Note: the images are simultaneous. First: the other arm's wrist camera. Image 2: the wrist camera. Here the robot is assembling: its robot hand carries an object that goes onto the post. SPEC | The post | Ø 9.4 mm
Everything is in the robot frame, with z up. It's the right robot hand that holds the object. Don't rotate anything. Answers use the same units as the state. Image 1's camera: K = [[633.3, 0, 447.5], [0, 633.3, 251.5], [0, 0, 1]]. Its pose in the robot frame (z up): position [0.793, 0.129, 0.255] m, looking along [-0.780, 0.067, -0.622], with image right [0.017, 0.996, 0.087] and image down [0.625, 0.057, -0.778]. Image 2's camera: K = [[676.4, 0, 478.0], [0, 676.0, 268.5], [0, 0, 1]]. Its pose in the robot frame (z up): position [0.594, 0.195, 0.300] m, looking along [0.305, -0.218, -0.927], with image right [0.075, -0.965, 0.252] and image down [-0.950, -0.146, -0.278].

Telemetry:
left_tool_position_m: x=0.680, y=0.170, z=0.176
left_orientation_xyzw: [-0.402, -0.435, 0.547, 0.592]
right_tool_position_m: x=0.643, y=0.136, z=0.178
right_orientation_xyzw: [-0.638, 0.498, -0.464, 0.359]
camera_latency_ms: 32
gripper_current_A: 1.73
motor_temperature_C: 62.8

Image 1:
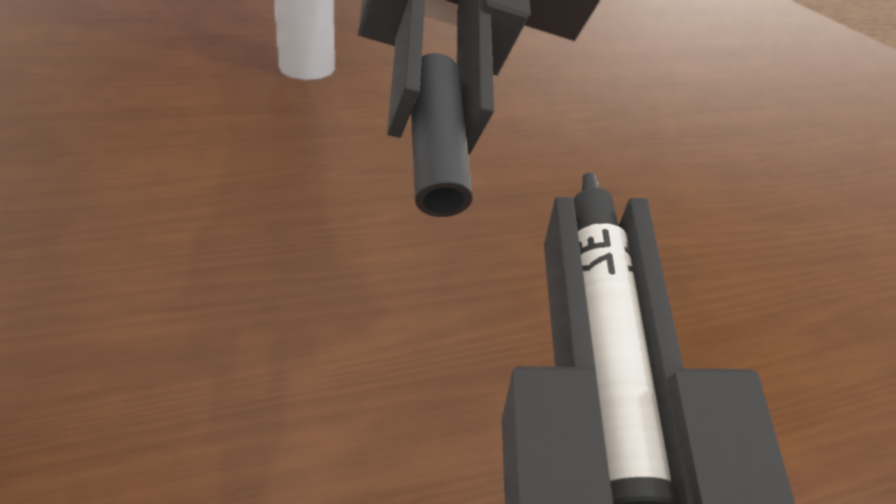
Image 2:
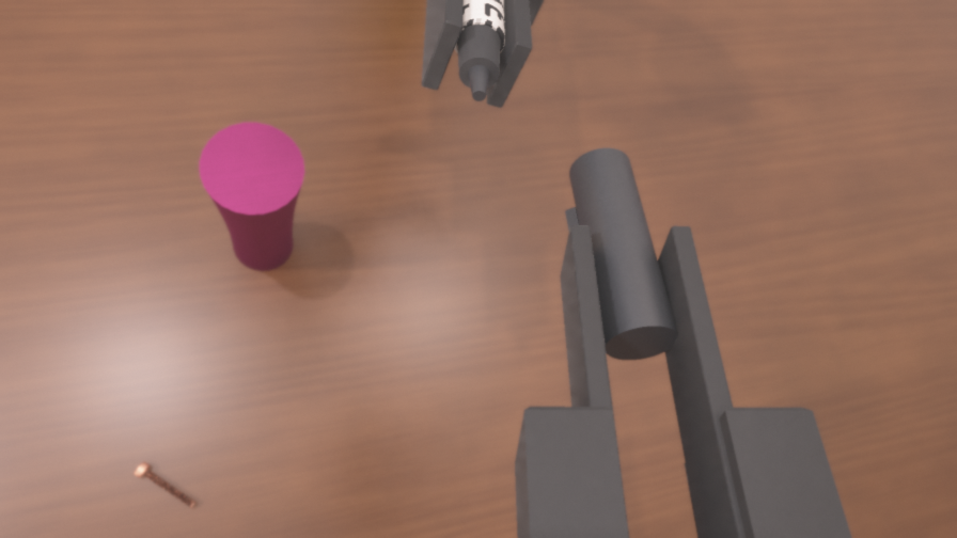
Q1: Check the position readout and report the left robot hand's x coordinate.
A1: 0.680
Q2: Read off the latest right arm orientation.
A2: [-0.638, 0.498, -0.464, 0.359]
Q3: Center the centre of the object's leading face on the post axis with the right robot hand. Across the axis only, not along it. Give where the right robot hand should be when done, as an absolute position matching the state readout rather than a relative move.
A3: x=0.647, y=0.168, z=0.190
